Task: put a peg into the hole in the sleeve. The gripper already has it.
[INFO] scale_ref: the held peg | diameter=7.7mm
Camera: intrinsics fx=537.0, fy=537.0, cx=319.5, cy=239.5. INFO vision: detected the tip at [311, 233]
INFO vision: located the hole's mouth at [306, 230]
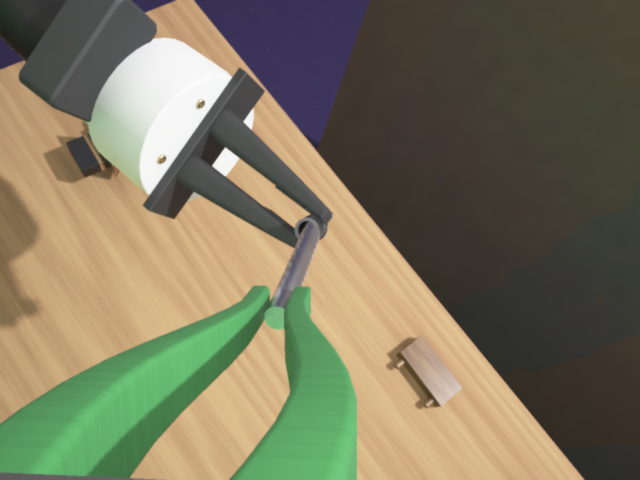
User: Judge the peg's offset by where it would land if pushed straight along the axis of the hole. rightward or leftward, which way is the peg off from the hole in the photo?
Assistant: rightward
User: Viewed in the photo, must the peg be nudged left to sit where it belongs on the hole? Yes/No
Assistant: Yes
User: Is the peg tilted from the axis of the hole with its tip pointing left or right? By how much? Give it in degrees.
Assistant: Right, 2.9°
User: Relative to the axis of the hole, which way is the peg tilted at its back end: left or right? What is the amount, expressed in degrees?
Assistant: Left, 2.9°
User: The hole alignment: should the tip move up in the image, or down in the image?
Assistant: Up
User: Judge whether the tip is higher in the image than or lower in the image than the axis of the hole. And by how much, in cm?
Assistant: Lower, 0.12 cm
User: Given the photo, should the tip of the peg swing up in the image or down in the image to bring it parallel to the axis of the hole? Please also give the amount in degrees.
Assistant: Down, 17.7°
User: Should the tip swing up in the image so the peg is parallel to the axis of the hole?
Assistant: No
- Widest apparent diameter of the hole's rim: 18 px
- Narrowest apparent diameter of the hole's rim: 18 px
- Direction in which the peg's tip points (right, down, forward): [0.12, -0.35, 0.93]
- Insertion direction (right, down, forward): [0.08, -0.05, 1.00]
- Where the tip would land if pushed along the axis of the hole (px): [313, 232]
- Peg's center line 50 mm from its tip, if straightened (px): [297, 239]
